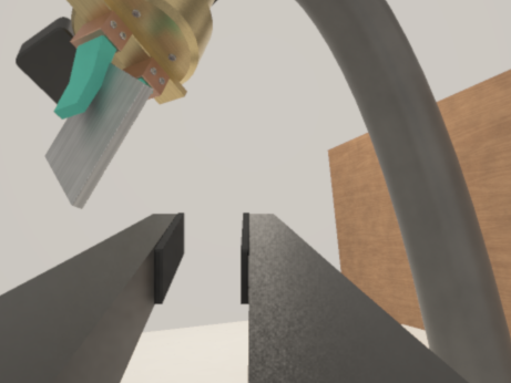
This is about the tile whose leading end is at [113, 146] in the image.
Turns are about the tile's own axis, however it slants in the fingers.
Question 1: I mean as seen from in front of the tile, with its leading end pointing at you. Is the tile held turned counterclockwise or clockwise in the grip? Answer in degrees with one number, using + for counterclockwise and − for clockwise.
18
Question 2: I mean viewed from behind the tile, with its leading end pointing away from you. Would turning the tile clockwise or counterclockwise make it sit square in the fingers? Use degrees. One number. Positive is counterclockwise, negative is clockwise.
18
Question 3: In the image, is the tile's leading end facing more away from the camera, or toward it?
Toward
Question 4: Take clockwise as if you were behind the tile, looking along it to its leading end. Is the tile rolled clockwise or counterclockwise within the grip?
Clockwise
